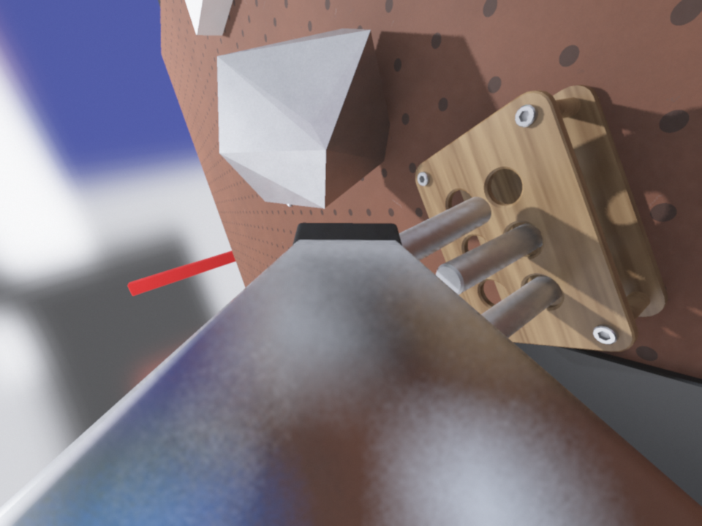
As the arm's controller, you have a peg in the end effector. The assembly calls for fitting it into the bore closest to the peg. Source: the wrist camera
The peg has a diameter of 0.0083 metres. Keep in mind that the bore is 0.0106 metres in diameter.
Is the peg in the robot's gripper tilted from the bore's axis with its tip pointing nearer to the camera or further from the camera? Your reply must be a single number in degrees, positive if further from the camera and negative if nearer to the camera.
-2

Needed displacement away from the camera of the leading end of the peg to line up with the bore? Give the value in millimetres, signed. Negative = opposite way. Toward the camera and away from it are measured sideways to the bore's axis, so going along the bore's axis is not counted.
-3

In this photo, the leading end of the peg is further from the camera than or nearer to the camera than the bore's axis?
further

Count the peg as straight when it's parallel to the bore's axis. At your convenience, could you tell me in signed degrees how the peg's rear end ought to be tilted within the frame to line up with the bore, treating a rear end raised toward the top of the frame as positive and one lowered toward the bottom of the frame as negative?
+4°

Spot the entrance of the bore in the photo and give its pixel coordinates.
[502, 188]

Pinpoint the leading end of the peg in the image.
[479, 210]

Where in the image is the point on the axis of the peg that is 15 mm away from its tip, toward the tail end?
[443, 228]

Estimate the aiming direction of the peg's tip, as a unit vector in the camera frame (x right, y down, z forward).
[0.81, -0.41, 0.42]

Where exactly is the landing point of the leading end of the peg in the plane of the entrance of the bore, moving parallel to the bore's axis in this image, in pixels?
[497, 203]

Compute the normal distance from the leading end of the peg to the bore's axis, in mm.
5
